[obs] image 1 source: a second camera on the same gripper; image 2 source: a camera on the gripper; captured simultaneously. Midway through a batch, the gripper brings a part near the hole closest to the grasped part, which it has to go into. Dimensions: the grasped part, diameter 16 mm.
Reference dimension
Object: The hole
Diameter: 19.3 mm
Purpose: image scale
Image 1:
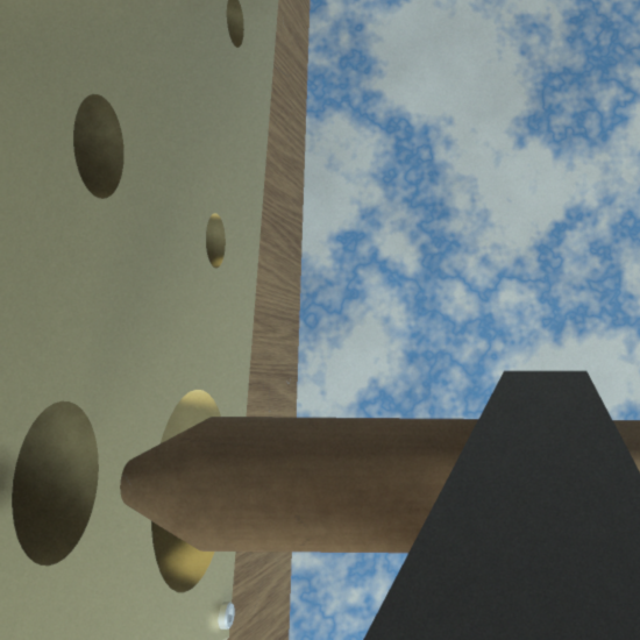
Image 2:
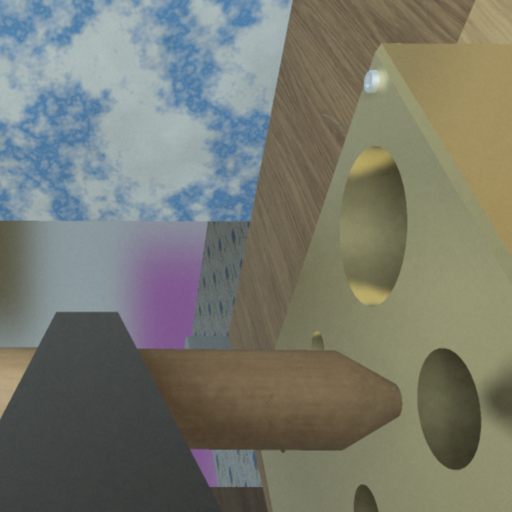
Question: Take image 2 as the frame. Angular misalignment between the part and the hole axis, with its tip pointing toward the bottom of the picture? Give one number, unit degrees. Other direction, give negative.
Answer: 0
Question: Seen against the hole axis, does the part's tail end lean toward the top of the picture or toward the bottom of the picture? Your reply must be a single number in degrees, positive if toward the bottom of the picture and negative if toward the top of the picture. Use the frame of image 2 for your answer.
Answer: 0
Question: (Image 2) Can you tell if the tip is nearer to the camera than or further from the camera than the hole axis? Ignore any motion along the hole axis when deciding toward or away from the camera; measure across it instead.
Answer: Further
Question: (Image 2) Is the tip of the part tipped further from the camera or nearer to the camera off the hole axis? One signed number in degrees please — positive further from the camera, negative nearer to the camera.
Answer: 0
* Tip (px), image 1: (130, 482)
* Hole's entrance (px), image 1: (59, 482)
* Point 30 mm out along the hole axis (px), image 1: (309, 482)
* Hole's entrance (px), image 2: (446, 407)
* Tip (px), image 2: (394, 400)
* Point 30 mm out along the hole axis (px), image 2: (261, 407)
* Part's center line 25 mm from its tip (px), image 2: (241, 398)
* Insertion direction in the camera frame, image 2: [1.00, 0.00, 0.00]
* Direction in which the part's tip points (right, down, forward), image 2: [1.00, 0.01, 0.00]
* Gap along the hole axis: 7.9 mm
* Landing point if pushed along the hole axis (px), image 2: (442, 400)
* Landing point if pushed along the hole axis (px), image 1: (65, 481)
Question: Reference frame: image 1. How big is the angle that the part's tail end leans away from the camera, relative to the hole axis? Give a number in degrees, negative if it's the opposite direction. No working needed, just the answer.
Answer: 0
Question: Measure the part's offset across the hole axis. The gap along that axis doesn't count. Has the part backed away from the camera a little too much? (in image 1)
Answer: Yes
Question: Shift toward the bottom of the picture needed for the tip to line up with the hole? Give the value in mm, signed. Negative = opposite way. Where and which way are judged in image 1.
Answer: 0.0
